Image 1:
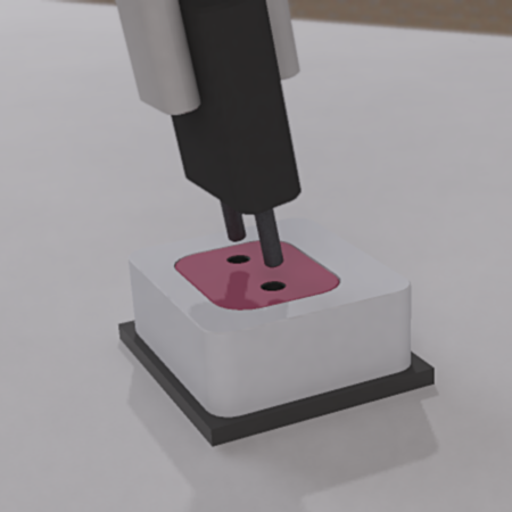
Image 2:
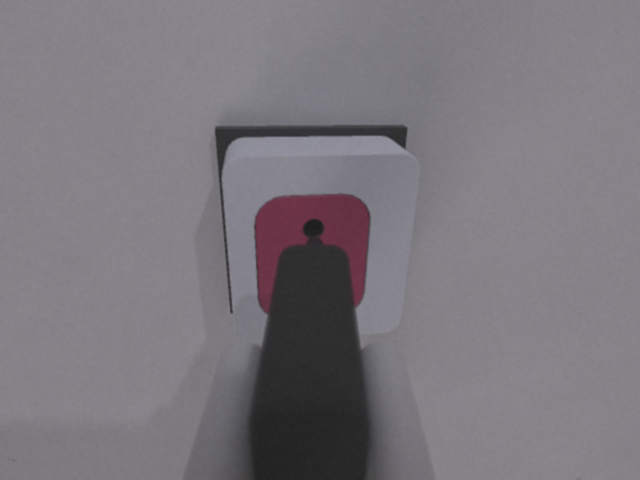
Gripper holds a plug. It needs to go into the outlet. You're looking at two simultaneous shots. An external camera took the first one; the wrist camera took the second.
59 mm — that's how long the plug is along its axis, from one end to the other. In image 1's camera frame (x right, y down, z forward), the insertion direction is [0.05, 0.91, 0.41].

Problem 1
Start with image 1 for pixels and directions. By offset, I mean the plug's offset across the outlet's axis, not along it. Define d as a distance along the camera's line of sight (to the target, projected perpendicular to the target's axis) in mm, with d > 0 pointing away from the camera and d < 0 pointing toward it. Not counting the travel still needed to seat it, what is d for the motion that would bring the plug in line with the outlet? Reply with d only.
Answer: 1.5
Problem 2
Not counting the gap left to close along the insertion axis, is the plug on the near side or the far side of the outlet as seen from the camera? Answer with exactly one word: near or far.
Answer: near
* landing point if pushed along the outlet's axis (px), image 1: [256, 274]
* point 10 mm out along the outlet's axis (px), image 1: [252, 231]
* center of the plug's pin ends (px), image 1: [255, 251]
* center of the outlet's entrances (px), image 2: [312, 261]
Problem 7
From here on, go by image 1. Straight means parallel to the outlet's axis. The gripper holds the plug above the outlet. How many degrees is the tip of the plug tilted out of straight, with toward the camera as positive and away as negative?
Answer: -3.4°
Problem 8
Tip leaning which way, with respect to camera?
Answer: Away from the camera.
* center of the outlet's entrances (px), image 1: [255, 272]
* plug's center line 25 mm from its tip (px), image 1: [233, 147]
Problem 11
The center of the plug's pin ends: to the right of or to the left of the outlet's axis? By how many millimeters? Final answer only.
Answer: right, 0.3 mm
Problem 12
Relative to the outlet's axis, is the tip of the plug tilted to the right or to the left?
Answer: right
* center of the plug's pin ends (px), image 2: [314, 276]
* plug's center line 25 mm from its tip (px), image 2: [313, 338]
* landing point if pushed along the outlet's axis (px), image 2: [311, 265]
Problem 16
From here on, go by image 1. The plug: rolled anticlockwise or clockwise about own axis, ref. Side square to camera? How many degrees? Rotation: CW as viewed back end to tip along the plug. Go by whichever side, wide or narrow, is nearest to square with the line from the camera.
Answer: anticlockwise, 21.4°
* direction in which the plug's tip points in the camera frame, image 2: [0.00, -0.43, 0.90]
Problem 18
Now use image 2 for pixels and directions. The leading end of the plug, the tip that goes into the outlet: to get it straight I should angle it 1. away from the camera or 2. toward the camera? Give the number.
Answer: 2
